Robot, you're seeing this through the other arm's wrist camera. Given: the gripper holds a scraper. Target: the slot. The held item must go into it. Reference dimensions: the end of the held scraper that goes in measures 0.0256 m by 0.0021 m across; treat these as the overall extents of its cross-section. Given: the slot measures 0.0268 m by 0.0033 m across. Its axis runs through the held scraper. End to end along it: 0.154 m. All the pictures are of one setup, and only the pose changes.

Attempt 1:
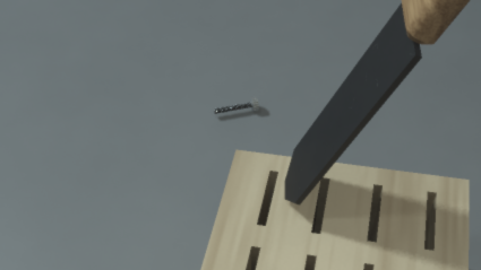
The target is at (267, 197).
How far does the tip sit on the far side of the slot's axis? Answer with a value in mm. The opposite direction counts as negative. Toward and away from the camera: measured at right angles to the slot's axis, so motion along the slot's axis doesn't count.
2.3

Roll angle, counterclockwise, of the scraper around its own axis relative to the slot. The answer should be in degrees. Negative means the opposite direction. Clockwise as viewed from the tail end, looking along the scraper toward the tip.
9

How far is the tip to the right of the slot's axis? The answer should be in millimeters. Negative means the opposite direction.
6.4

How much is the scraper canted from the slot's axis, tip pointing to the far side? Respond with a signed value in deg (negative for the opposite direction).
0
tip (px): (286, 190)
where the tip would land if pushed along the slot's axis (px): (285, 193)

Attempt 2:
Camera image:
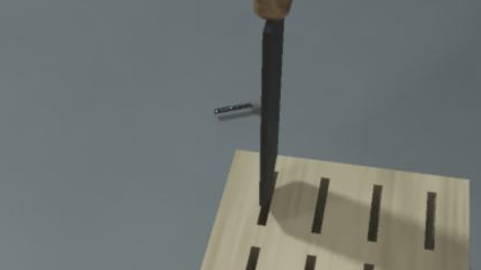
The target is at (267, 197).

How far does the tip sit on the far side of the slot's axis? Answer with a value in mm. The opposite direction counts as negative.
0.0

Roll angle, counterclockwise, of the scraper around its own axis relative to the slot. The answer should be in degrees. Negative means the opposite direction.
0

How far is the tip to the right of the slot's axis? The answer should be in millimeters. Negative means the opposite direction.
0.0

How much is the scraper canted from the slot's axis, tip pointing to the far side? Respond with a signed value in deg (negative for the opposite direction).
0
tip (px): (268, 194)
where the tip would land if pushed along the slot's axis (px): (267, 197)
